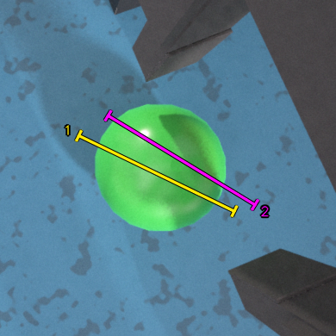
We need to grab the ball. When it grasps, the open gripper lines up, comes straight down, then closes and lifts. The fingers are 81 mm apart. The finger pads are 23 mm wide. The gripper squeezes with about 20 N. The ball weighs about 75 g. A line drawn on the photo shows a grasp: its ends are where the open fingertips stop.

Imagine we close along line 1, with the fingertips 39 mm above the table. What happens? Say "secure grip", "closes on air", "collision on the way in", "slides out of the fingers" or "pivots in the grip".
secure grip
